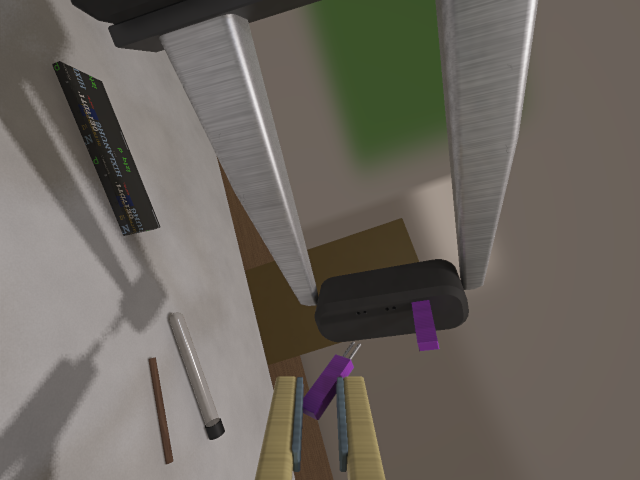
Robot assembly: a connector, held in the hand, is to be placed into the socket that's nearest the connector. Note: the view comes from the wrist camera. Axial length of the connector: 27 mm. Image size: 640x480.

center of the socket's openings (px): (361,312)
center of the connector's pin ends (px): (356,343)
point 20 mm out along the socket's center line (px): (359,354)
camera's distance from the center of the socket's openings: 13.3 cm
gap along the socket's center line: 15.8 mm
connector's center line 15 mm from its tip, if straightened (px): (354,381)
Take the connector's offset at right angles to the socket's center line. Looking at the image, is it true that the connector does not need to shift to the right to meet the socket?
No
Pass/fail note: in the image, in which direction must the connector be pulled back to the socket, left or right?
Right
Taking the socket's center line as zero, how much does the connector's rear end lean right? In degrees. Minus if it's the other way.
-27
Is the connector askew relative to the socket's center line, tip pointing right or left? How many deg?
27° right
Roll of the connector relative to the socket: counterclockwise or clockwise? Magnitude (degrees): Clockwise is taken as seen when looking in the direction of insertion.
Unclear from this view: somewhere between 15° clockwise and 17° counterclockwise. A closer look or another angle would help.
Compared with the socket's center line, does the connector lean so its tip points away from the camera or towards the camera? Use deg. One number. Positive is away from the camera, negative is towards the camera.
-9
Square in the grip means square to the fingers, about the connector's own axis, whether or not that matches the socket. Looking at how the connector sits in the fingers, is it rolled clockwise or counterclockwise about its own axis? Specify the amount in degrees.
Unclear from this view: probably between 6° counterclockwise and 38° counterclockwise. A closer look or another angle would help.
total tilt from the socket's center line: 28°
